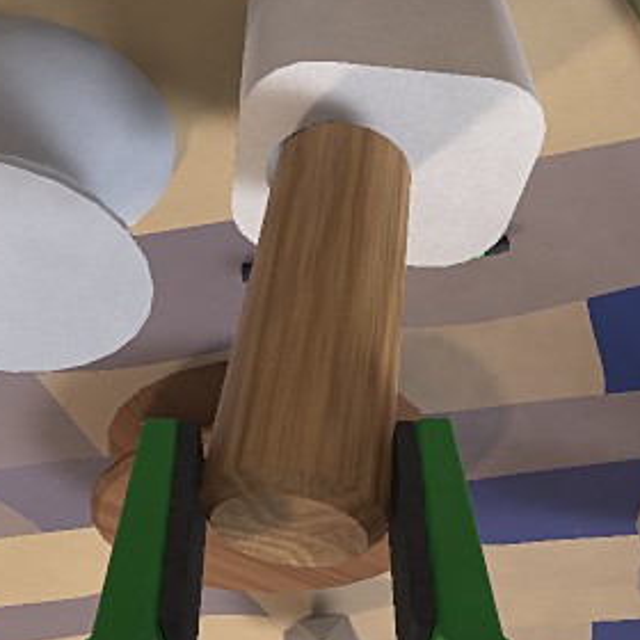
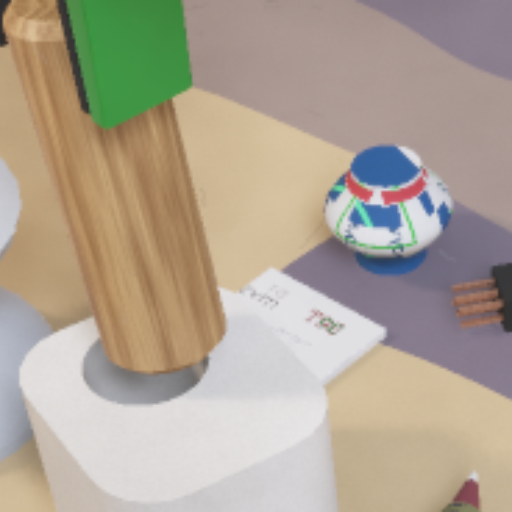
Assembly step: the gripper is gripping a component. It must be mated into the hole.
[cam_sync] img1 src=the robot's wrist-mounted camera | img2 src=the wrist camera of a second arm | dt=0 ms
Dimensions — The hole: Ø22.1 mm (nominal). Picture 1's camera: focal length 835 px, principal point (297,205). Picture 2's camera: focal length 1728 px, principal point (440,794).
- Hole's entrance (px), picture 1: (332,174)
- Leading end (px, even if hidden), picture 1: (344,167)
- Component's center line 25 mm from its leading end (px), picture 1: (326,286)
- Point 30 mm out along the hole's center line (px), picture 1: (338,318)
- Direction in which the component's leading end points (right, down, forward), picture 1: [0.14, -0.70, 0.70]
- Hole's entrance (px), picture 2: (145,362)
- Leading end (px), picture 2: (167,344)
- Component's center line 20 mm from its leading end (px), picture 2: (139,240)
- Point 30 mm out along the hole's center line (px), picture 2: (114,215)
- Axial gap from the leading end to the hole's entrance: 2.8 mm
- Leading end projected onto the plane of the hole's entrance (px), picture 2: (170,356)
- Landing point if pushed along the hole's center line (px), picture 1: (343,156)
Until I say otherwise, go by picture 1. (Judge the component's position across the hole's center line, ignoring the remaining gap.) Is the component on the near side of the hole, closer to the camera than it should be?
Yes
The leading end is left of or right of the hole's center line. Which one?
Right
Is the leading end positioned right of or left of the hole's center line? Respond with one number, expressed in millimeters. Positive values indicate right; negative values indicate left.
2.0
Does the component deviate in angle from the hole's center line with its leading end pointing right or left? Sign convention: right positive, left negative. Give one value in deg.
8
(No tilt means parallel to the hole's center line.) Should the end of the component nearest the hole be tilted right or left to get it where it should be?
left
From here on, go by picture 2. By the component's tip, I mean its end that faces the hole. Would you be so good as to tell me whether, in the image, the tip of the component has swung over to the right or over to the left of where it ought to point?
It has swung 4° over to the right.
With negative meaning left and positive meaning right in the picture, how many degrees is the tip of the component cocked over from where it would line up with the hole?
4°
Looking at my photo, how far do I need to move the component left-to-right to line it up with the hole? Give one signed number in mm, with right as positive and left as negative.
-4.4 mm
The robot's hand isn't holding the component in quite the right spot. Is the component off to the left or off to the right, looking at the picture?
It's off to the right.
